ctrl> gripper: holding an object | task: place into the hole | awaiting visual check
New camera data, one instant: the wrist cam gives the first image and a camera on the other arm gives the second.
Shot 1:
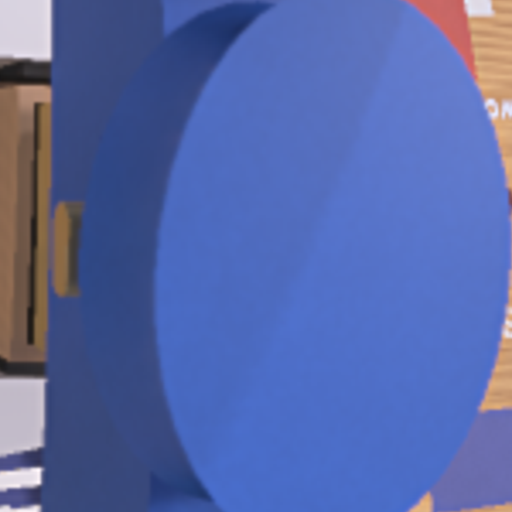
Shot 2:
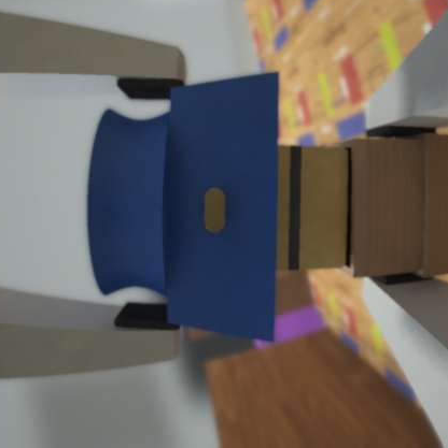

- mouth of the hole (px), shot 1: [85, 225]
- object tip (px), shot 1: [86, 224]
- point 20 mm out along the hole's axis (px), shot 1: [152, 235]
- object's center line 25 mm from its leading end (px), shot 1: [185, 243]
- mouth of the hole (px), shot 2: [341, 206]
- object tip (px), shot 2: [338, 206]
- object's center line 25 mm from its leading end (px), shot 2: [230, 206]
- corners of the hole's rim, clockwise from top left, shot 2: [331, 150], [351, 146], [350, 268], [330, 257]
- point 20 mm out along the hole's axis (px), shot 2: [256, 208]
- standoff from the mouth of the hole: 0.001 m
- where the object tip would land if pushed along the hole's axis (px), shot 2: [341, 206]
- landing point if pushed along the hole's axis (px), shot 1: [84, 224]
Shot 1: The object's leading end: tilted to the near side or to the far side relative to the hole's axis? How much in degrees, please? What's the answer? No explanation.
3° to the near side
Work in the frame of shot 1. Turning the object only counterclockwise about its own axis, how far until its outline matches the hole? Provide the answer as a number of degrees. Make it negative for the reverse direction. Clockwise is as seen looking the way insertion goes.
-1
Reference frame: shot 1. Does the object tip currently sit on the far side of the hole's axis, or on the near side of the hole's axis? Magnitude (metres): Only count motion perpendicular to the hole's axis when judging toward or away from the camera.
0.000 m
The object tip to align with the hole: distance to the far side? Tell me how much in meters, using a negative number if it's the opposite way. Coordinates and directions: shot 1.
0.000
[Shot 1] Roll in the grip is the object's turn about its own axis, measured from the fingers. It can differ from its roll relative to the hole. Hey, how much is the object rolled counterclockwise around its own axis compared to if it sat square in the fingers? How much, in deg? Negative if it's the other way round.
0
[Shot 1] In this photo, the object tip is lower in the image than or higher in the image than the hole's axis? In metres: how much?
0.000 m
